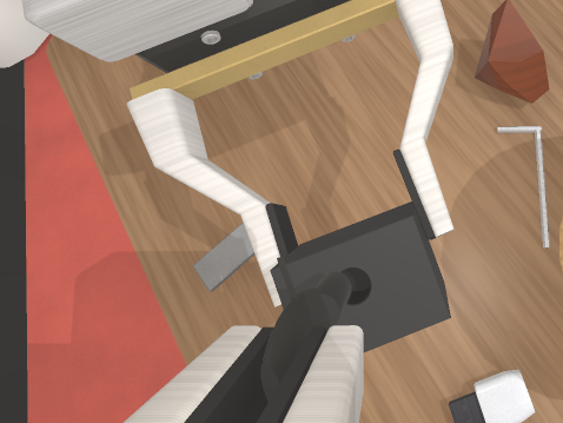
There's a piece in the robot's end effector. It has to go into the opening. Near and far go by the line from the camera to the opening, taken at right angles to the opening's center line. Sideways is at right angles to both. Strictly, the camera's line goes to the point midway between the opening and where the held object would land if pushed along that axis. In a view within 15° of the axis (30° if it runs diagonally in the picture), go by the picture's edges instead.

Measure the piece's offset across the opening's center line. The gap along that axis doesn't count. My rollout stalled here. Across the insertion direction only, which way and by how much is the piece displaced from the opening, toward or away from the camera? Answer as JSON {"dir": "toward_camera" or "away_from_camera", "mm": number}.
{"dir": "toward_camera", "mm": 1.2}
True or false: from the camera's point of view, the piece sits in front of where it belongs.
True
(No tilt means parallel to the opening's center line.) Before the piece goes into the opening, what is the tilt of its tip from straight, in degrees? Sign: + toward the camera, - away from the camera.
+4°
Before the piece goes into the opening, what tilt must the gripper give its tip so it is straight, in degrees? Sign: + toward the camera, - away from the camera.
-4°
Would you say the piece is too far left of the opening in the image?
Yes
